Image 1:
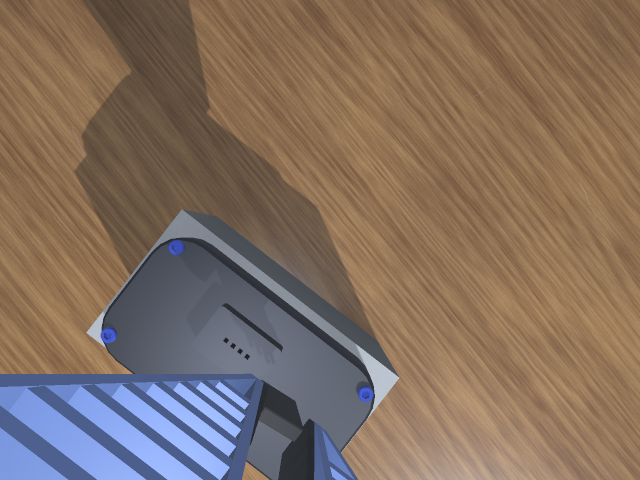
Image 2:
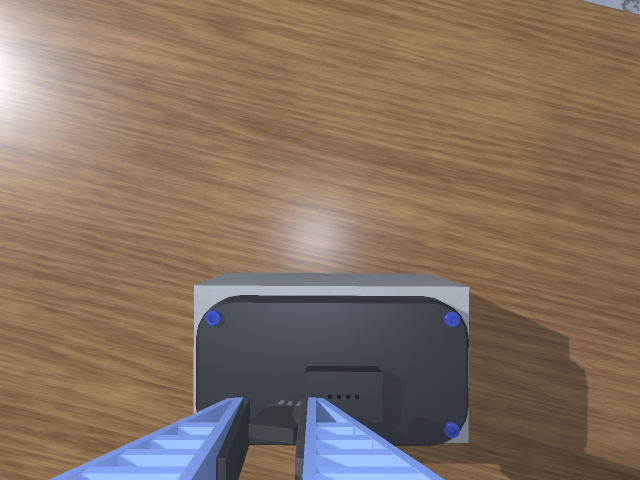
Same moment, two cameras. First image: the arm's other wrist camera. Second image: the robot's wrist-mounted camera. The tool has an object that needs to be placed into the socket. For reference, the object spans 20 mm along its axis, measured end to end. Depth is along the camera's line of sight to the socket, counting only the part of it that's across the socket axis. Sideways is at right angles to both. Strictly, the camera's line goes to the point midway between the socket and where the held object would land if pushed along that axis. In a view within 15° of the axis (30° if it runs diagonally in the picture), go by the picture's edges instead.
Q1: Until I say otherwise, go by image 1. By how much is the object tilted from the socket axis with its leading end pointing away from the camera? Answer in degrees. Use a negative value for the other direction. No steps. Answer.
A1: -3
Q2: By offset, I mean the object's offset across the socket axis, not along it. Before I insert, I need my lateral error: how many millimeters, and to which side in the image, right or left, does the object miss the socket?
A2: 13.2 mm, right
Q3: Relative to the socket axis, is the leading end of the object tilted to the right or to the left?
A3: left
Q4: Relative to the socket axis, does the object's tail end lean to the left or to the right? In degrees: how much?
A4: right, 14°
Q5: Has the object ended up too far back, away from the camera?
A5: Yes
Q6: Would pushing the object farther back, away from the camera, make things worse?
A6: Yes
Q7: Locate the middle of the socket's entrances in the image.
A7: (236, 348)
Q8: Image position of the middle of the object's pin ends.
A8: (272, 383)
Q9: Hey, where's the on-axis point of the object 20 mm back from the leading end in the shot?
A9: (280, 425)
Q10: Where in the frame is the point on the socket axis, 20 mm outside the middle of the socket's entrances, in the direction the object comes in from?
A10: (221, 370)
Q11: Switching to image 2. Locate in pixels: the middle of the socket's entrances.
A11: (343, 397)
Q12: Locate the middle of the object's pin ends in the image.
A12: (295, 402)
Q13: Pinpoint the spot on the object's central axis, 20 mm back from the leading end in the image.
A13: (270, 434)
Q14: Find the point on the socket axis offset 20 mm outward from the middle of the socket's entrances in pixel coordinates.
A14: (349, 428)
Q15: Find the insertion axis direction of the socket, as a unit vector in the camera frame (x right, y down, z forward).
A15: [0.00, 0.00, 1.00]
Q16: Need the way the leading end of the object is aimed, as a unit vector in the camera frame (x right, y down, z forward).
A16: [0.25, 0.00, 0.97]
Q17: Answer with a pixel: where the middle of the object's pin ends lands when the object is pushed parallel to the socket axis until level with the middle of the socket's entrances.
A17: (296, 396)
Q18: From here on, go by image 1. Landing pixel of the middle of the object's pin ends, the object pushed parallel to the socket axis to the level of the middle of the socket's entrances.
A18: (273, 377)
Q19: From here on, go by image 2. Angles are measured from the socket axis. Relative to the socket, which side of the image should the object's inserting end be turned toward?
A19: Left
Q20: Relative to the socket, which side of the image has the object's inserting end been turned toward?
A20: Right
